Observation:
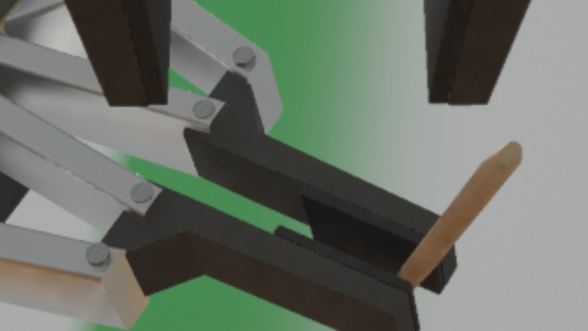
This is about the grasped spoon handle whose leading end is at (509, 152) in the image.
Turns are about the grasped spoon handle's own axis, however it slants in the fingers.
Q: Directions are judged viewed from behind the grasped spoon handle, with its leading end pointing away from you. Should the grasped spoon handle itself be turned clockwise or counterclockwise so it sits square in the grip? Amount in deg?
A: 16° clockwise
